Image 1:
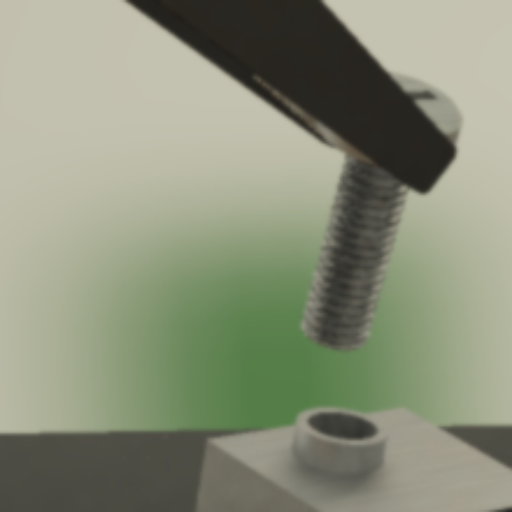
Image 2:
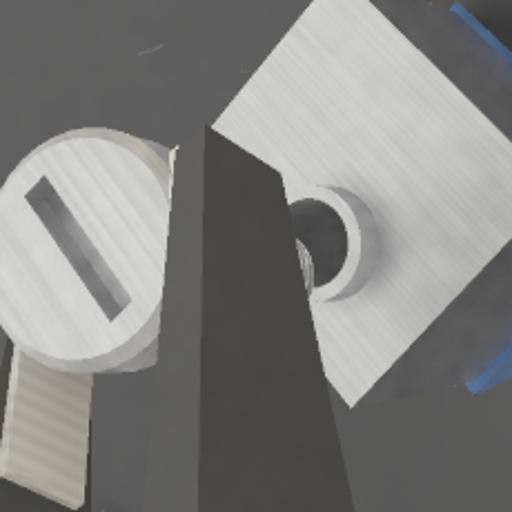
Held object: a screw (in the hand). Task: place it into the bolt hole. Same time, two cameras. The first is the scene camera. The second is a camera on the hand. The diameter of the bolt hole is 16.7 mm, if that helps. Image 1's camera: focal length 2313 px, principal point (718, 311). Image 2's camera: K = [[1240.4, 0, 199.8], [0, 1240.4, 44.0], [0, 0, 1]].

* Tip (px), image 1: (333, 334)
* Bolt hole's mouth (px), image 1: (342, 425)
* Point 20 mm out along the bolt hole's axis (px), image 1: (356, 347)
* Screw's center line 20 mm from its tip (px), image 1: (353, 259)
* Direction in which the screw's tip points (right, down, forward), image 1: [-0.30, 0.85, 0.43]
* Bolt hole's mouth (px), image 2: (309, 243)
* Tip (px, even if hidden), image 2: (272, 276)
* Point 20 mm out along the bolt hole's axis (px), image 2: (250, 243)
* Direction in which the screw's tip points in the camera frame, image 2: [0.45, 0.22, 0.87]
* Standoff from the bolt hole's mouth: 25.1 mm
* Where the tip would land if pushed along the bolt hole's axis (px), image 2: (345, 273)
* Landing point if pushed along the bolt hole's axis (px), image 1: (316, 433)
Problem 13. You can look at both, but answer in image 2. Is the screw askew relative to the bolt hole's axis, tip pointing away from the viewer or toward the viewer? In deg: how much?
9° away
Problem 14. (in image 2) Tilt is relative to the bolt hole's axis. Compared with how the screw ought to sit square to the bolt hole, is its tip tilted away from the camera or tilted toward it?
Away from the camera
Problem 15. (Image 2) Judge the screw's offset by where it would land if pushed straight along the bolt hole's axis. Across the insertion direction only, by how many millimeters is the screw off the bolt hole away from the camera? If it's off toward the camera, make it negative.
-7.5 mm
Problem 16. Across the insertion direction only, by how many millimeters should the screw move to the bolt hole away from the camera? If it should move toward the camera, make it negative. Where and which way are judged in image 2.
+7.5 mm
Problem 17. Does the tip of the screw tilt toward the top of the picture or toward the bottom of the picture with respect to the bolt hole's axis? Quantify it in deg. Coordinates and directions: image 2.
4° down
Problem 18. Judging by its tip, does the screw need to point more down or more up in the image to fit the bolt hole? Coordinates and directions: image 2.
up
